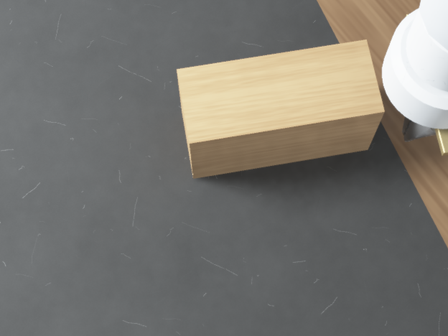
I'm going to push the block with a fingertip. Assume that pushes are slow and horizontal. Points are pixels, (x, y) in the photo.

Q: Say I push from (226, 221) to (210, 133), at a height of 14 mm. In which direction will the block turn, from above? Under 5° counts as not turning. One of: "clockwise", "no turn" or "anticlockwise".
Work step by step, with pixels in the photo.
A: In the photo, it goes mostly up.
The center of mass is at (276, 111). Projected to the push's height, it's at (275, 123).
The push's line passes left of the center of mass.
Pushing up, left of the center of mass, turns it clockwise.
Answer: clockwise
